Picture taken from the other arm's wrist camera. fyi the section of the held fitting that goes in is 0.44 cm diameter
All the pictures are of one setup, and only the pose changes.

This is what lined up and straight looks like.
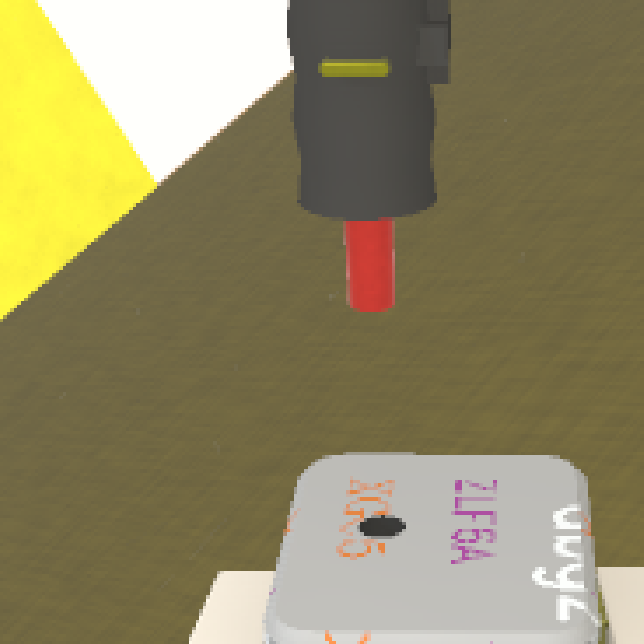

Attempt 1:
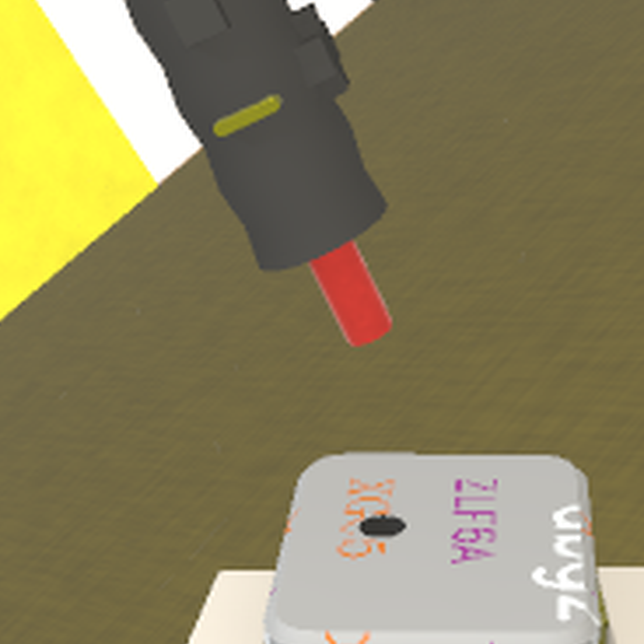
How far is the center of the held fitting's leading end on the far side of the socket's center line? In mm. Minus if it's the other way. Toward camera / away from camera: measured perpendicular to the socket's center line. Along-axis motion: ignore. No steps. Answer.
-5.8
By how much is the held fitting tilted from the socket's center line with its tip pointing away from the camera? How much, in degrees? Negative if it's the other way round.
-2.3
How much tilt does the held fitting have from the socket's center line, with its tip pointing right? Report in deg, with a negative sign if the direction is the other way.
+23.0
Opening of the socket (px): (382, 526)

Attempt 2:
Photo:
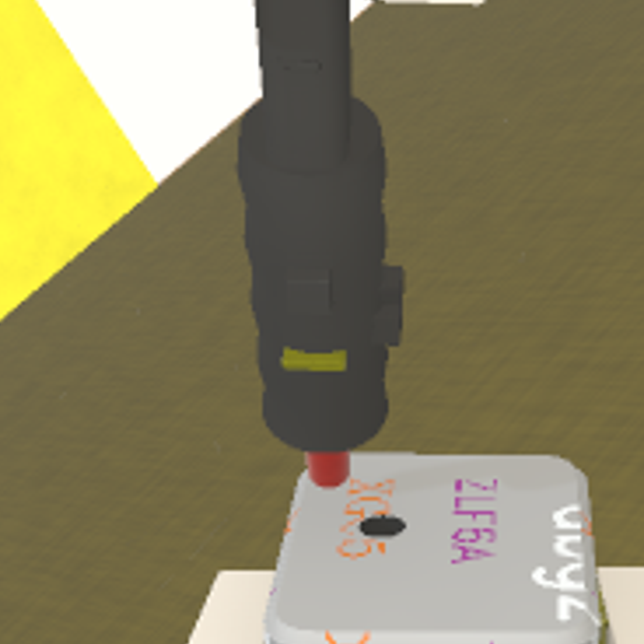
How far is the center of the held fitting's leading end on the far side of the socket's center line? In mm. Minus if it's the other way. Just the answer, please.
+6.4
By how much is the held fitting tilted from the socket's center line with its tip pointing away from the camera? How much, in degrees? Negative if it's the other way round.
+21.9
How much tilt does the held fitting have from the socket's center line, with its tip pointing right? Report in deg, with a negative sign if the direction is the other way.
-0.8
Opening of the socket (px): (382, 526)

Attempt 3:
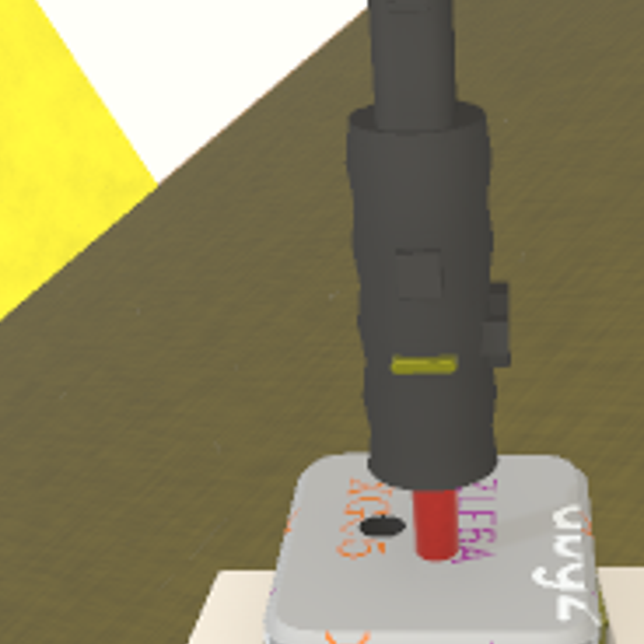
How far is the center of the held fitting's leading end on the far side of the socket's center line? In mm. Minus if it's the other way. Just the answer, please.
-5.6
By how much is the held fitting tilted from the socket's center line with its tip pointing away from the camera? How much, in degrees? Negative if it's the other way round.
-0.1
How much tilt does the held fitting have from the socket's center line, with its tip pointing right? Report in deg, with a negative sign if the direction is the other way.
+1.3
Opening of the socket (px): (382, 526)

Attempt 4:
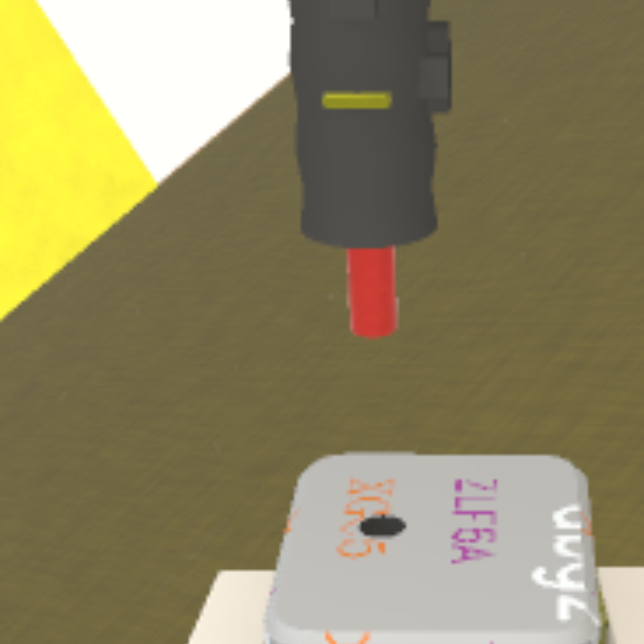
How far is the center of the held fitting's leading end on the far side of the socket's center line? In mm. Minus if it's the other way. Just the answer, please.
+0.1
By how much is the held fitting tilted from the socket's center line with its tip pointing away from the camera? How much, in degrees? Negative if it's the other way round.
0.0
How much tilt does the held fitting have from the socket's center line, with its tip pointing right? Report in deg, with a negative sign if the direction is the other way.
0.0
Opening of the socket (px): (382, 526)

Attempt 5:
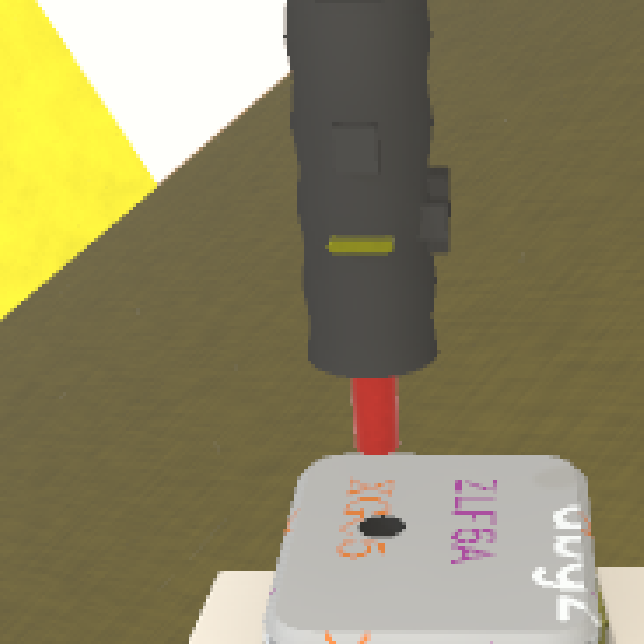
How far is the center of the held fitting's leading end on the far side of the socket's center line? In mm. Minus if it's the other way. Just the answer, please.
+0.1
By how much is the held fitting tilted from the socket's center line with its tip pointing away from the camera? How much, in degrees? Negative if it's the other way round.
-0.3
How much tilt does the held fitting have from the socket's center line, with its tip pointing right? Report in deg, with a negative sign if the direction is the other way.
+0.2
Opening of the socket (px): (382, 526)

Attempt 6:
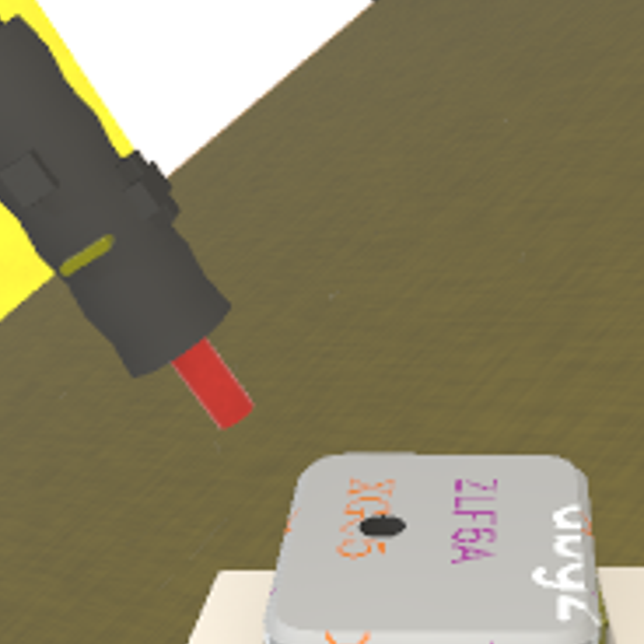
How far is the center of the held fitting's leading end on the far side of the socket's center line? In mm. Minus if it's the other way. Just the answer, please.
+10.6
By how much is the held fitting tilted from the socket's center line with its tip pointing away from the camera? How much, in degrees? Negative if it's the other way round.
-4.5
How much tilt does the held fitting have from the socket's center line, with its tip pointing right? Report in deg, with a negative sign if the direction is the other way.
+30.1
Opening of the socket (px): (382, 526)

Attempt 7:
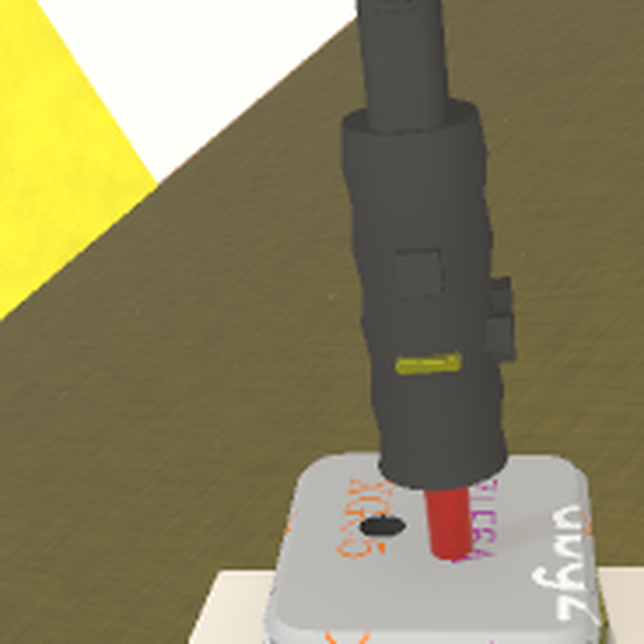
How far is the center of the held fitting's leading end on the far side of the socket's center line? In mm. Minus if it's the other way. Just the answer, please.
-5.6
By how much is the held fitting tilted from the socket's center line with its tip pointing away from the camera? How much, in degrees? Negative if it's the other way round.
-0.3
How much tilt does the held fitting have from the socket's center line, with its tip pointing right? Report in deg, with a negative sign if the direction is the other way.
+4.1
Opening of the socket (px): (382, 526)
